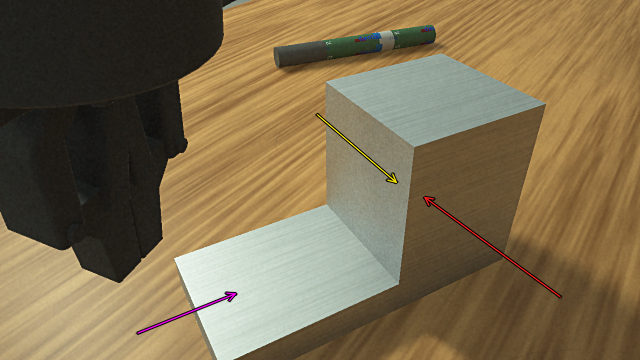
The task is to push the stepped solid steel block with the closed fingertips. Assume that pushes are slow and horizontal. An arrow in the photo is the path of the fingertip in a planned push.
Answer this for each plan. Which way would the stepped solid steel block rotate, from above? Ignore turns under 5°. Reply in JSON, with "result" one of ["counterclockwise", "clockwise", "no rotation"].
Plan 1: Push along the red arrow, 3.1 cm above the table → {"result": "counterclockwise"}
